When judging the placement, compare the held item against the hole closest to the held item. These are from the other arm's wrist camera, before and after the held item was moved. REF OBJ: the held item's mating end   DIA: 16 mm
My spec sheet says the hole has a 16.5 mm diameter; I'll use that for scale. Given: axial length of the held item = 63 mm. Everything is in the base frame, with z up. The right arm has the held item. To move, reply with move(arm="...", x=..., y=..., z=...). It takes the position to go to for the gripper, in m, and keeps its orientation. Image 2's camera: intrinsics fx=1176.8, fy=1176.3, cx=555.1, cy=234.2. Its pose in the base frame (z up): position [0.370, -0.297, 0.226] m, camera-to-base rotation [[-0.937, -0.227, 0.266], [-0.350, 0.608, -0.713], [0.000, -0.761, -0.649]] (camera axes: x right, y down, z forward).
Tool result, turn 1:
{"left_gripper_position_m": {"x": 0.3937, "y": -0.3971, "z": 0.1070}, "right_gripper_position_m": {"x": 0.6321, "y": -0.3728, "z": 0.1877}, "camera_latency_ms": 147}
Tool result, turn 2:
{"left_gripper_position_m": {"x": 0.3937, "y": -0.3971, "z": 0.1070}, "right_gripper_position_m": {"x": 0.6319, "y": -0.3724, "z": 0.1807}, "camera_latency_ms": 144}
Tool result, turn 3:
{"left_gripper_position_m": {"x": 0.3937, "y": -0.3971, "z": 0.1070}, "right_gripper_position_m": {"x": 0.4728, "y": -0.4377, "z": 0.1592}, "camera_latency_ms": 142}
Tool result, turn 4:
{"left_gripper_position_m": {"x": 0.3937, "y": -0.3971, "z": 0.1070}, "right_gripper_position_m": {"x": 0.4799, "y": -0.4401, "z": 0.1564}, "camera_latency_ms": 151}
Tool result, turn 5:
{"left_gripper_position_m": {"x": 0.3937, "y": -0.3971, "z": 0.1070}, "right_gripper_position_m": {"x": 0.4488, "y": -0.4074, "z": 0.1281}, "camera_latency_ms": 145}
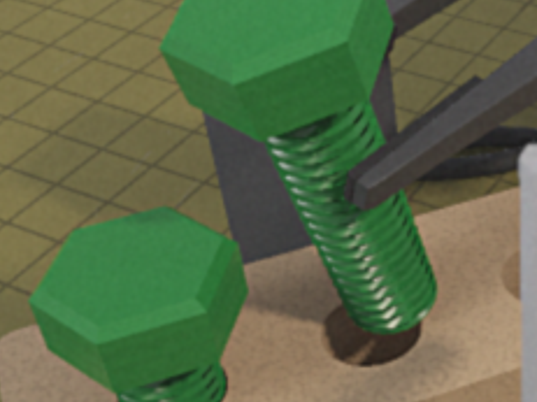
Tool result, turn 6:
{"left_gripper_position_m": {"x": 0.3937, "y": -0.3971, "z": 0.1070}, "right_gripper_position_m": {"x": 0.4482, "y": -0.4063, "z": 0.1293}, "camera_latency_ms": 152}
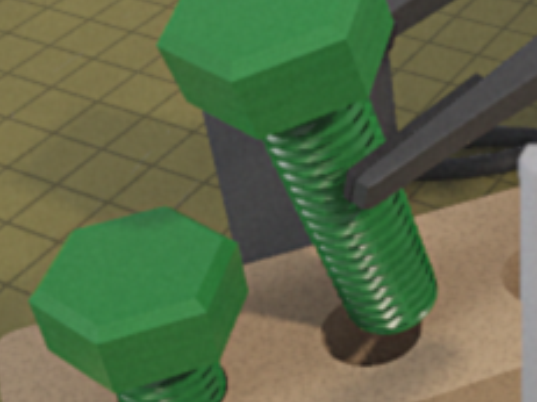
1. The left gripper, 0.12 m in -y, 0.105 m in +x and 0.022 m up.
move(arm="left", x=0.4987, y=-0.5171, z=0.1290)
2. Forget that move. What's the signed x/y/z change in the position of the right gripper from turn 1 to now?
{"x": -0.1839, "y": -0.0335, "z": -0.0584}
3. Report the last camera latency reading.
152 ms
